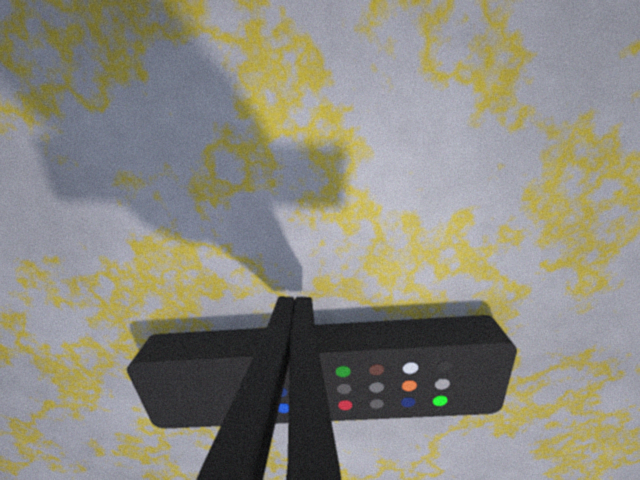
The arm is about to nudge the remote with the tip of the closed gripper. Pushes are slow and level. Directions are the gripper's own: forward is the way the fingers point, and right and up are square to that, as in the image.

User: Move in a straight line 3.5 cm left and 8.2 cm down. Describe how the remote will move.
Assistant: It slides, and turns counterclockwise by about 35° (seen from above).

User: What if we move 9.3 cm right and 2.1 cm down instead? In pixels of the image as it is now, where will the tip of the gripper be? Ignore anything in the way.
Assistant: (489, 349)

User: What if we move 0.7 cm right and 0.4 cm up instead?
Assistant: (311, 302)

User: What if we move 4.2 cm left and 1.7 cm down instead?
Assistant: (207, 337)

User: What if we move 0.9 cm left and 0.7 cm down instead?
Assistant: (274, 322)

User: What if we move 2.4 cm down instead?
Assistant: (295, 350)
